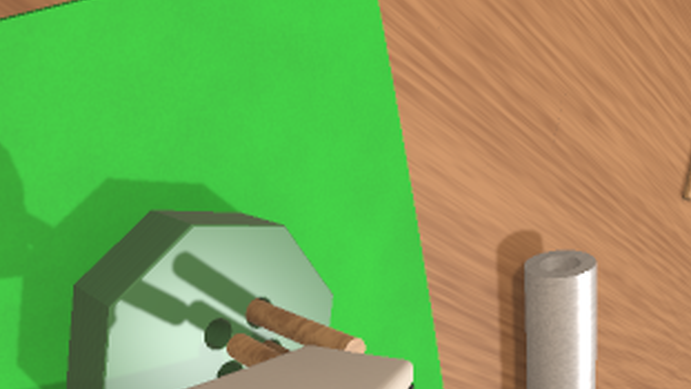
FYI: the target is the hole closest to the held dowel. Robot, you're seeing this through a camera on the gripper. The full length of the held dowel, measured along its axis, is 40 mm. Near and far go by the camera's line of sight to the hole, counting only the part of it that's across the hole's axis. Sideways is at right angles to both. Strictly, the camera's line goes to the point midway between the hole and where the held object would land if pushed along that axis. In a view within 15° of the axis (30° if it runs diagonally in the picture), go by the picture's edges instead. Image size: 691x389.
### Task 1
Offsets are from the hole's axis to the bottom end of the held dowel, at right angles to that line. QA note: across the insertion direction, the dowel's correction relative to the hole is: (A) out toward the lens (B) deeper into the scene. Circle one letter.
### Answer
B
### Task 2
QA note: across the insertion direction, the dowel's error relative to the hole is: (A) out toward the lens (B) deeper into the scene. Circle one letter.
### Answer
A
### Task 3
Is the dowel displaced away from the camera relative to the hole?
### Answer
No
